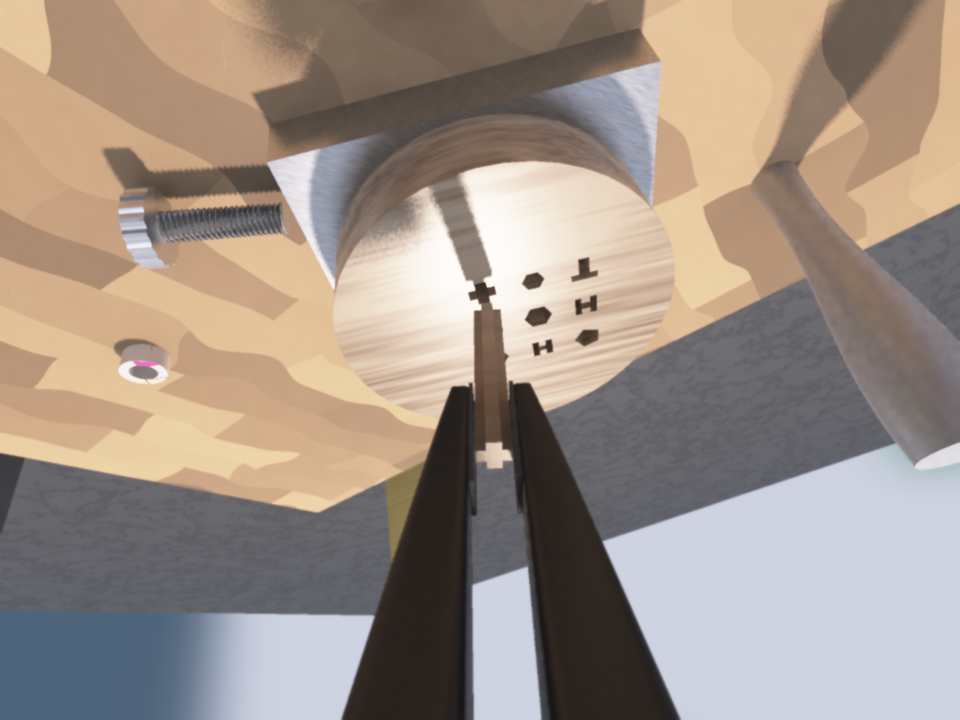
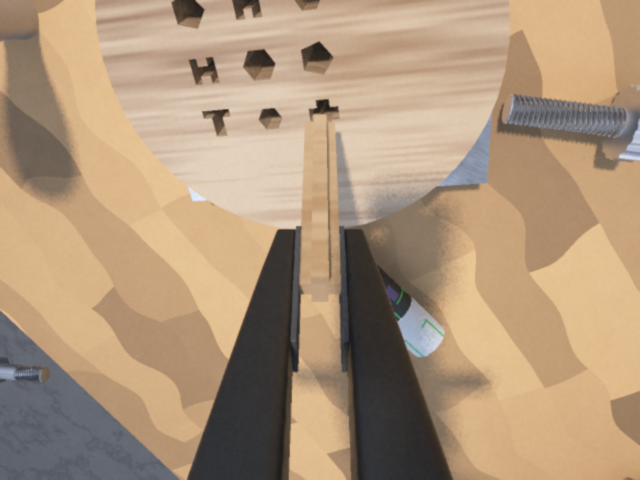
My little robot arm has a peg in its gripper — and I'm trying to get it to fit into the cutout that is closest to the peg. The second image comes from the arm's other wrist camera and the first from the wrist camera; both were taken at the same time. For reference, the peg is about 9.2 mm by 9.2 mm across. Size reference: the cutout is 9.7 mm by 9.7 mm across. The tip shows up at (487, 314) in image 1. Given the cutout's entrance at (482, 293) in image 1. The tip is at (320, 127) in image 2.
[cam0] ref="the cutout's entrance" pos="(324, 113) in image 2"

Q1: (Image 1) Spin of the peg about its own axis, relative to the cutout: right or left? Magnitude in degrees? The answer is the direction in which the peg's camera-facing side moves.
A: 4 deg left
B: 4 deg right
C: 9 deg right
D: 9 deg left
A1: C

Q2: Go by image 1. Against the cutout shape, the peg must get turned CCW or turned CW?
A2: CCW

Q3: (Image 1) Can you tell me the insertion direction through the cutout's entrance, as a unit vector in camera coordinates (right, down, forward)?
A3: [-0.14, -0.73, 0.66]

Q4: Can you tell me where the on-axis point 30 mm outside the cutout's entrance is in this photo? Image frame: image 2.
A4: (312, 156)

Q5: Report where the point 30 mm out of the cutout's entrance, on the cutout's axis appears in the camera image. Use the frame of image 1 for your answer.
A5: (496, 356)

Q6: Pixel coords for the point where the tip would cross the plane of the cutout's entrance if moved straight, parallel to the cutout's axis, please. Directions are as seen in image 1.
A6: (482, 293)

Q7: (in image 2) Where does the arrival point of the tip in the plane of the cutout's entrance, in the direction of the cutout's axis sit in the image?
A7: (323, 113)

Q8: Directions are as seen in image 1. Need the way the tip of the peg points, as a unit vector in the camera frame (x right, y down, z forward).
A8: [-0.02, -0.62, 0.78]

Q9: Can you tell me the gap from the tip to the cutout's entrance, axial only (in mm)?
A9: 10.8

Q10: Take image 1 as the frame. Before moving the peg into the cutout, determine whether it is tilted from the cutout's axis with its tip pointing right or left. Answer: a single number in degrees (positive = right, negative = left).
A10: 5

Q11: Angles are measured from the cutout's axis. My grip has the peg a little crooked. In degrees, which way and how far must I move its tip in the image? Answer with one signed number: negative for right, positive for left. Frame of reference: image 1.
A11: 5°

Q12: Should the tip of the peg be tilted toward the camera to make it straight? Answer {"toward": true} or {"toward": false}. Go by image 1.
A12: {"toward": true}

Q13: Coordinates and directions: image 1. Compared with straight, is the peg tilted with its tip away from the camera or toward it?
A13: It's tilted with its tip away from the camera.
